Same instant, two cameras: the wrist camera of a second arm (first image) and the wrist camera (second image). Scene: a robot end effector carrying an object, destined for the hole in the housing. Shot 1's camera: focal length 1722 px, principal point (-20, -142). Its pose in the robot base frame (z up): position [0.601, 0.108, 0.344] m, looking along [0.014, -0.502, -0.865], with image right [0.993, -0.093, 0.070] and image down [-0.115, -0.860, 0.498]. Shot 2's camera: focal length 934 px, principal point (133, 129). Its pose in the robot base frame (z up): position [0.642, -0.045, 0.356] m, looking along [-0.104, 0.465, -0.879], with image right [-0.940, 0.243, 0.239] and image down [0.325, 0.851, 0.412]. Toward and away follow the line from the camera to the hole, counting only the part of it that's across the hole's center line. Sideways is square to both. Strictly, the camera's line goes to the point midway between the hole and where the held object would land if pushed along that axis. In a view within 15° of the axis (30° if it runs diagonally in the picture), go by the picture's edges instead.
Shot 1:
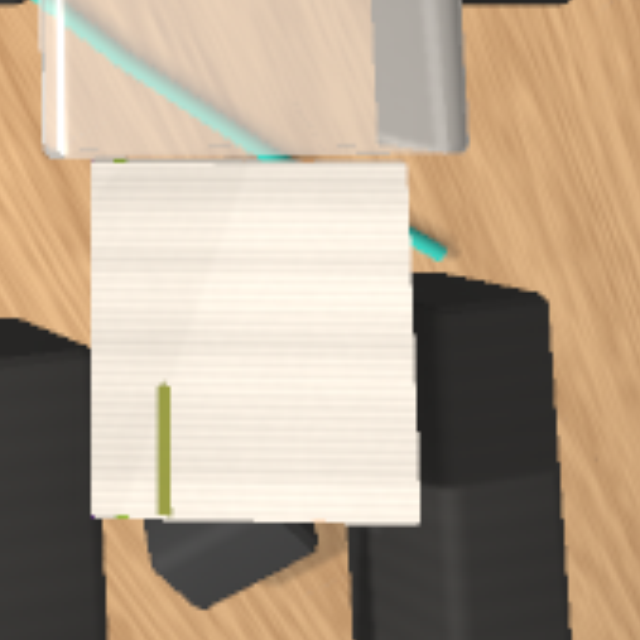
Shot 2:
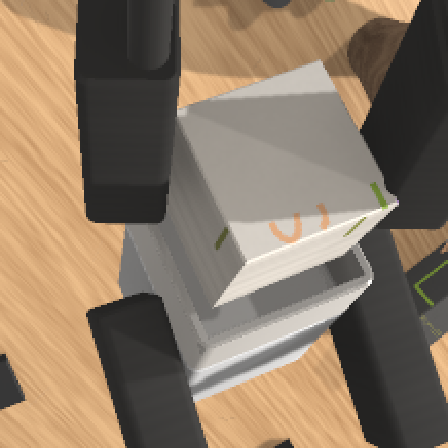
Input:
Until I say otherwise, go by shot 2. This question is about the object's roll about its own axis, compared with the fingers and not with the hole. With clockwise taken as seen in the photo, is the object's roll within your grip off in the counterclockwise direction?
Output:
Yes

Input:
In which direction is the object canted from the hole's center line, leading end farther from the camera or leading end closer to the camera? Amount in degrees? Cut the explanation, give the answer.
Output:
1° farther

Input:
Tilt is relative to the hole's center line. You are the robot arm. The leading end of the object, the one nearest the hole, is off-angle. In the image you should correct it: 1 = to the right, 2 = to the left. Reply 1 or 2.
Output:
1

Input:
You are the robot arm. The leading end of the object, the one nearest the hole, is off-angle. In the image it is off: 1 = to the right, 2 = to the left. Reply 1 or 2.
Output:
2

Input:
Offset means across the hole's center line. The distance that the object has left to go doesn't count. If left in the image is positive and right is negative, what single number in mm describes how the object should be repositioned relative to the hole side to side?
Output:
-1.3 mm

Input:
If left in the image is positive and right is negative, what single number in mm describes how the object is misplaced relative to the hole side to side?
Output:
+1.3 mm

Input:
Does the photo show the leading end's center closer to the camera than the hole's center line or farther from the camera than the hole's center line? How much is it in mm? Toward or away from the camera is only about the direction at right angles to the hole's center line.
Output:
1.1 mm farther

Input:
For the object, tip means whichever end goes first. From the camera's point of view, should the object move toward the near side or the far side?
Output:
Toward the near side.

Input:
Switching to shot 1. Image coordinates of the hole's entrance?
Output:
(236, 150)

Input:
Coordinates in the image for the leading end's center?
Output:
(234, 163)

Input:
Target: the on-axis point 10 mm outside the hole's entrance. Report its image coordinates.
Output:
(241, 301)

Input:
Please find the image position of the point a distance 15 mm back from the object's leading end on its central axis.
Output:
(239, 389)

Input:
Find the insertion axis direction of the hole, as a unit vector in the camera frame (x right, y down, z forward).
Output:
[-0.02, -0.99, 0.14]

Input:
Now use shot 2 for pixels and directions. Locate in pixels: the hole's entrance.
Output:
(250, 228)

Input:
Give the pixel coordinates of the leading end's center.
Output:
(246, 215)

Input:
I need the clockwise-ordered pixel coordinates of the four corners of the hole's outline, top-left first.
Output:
(139, 182), (289, 130), (365, 275), (207, 338)

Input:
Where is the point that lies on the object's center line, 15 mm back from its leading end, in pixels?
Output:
(271, 176)

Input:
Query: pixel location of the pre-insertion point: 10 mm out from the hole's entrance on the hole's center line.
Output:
(263, 201)

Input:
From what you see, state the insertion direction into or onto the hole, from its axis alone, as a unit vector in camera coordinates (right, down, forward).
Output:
[-0.05, 0.44, 0.90]

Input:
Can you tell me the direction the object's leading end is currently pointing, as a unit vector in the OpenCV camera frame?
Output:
[-0.10, 0.40, 0.91]

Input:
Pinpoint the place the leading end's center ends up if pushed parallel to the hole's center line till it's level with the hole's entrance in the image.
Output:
(245, 217)

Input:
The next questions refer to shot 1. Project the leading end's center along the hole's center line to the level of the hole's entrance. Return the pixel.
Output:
(234, 150)

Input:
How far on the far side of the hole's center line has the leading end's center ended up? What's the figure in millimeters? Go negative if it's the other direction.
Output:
1.7
